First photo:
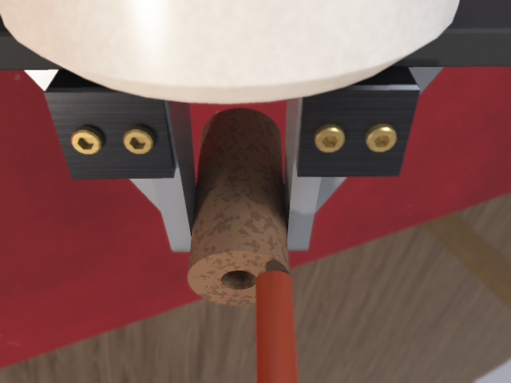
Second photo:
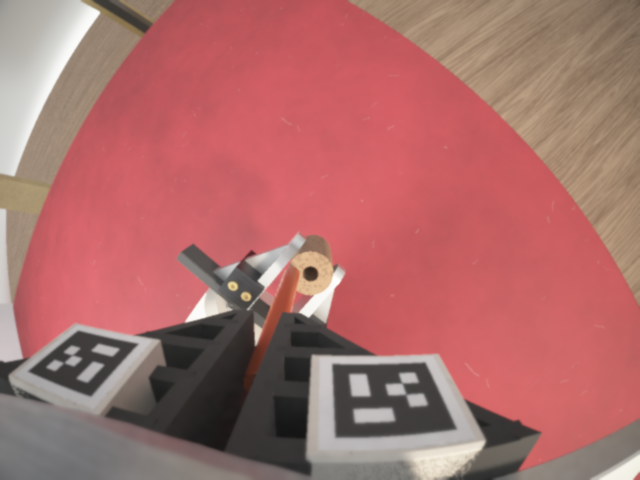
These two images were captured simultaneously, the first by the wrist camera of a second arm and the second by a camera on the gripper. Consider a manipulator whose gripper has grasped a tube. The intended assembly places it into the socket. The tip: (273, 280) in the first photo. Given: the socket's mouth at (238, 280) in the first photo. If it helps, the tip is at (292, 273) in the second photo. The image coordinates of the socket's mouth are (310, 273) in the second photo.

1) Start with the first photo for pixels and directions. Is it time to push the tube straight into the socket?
No. Move the tube 6.5 mm to the left and 4.3 mm further from the camera. Then push it straight in.
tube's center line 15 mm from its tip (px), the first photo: (276, 360)
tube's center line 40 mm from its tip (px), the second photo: (279, 313)
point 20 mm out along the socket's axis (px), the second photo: (308, 290)
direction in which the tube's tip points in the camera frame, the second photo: [0.01, -0.20, 0.98]
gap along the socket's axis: 2.7 mm
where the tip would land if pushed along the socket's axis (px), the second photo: (292, 271)
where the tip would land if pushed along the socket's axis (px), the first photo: (272, 267)
